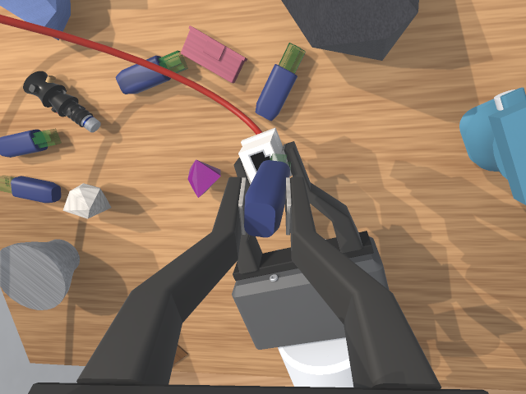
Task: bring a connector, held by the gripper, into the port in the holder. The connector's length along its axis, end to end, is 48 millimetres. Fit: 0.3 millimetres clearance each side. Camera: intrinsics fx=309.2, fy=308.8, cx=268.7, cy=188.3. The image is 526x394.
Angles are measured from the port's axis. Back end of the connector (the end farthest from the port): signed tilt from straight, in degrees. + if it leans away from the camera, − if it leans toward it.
2°

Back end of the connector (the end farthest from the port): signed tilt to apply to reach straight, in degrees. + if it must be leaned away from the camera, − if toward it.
-2°

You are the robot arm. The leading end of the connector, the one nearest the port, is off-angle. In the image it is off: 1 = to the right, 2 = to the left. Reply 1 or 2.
1

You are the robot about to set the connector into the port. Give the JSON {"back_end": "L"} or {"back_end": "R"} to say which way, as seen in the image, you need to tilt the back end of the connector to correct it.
{"back_end": "R"}

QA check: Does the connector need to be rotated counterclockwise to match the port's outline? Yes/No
Yes

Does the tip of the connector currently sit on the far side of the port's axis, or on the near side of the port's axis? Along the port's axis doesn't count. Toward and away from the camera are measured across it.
Near side

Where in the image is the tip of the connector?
[278, 165]

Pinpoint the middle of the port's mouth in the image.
[260, 164]

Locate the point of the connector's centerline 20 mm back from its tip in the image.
[272, 183]

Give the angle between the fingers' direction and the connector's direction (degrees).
16

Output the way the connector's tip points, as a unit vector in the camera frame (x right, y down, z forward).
[0.16, -0.44, 0.89]

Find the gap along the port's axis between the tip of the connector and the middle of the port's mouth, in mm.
13.5

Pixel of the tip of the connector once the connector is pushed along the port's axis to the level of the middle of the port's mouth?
[280, 156]
